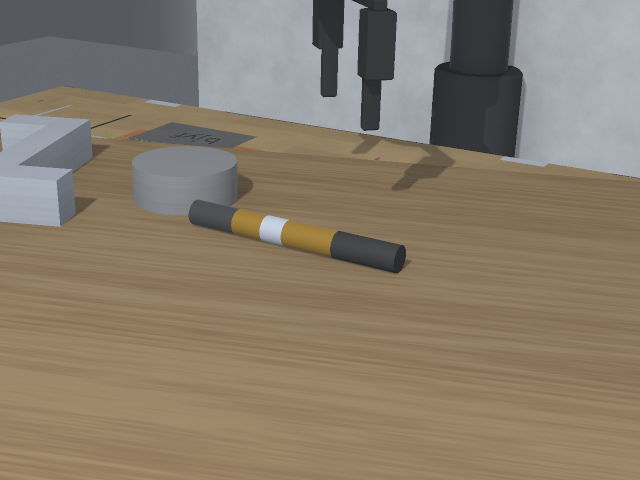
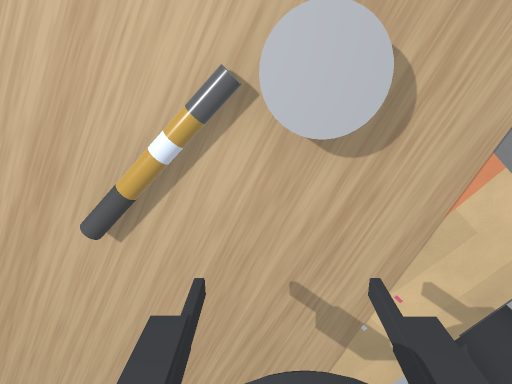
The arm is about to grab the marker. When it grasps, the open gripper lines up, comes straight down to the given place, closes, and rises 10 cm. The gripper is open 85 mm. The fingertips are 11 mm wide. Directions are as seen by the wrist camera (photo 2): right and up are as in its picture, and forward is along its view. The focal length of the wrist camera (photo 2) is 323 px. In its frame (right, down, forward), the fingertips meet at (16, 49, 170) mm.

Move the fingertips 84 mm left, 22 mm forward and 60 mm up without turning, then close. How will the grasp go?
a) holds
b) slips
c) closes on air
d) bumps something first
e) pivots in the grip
c

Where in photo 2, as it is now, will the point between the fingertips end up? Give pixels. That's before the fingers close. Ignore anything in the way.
(140, 173)
